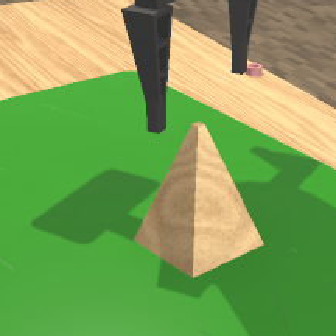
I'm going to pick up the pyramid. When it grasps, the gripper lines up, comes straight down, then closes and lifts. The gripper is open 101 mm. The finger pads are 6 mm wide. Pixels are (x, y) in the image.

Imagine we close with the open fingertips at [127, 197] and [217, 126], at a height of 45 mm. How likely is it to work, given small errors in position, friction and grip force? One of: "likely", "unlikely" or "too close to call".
unlikely
